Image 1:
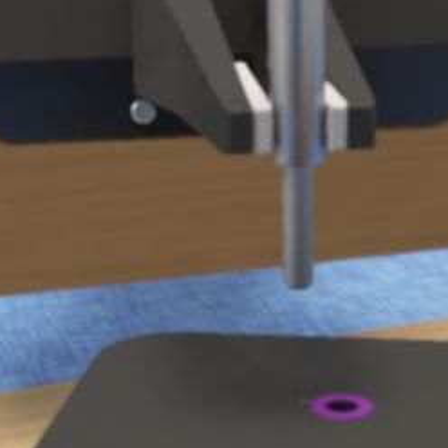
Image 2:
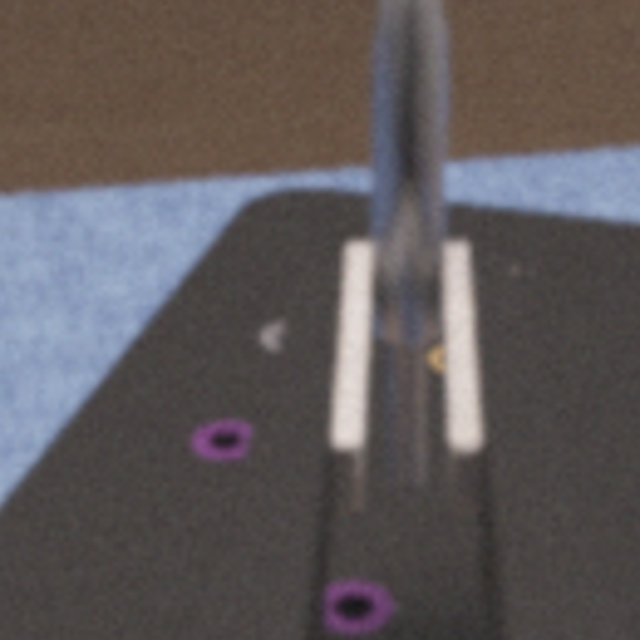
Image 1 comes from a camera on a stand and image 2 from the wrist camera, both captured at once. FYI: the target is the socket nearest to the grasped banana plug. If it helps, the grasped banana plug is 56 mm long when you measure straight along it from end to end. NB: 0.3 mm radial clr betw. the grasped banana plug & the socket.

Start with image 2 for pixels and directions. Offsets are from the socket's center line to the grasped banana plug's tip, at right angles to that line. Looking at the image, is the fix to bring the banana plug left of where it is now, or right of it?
The fix is to bring it left.
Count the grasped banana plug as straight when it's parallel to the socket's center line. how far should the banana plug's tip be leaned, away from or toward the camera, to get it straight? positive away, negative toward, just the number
+2°
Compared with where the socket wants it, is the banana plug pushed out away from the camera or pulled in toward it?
Pulled in
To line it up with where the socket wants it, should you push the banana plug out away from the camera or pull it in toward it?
Push out
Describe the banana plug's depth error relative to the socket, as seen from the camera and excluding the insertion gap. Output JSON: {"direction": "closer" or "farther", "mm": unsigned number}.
{"direction": "closer", "mm": 2.5}
